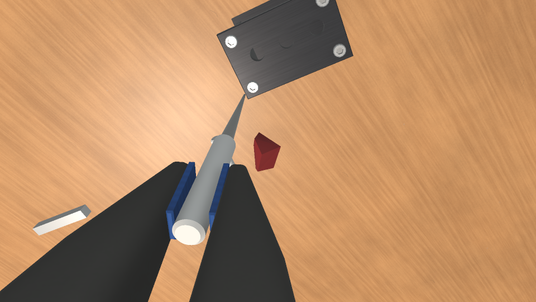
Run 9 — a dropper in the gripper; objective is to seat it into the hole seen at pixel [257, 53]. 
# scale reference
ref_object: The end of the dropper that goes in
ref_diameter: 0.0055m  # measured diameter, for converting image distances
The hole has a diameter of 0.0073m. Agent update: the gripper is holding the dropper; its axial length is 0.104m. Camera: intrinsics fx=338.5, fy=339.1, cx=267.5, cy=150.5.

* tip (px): x=244, y=95
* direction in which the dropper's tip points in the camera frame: [0.08, -0.48, 0.87]
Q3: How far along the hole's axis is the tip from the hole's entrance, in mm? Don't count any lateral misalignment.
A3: Hard to tell from nearly end-on: probably 0 to 8 mm. A look from the side would settle it.
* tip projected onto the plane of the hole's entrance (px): x=244, y=93
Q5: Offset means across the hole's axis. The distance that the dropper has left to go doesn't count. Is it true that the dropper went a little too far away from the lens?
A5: Yes
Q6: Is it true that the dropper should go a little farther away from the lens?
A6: No
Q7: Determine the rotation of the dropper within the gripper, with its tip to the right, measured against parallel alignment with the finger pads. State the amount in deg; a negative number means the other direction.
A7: 2
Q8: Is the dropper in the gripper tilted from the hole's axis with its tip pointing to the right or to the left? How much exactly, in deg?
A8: 2° right
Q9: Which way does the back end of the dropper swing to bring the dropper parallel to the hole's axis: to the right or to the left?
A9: right
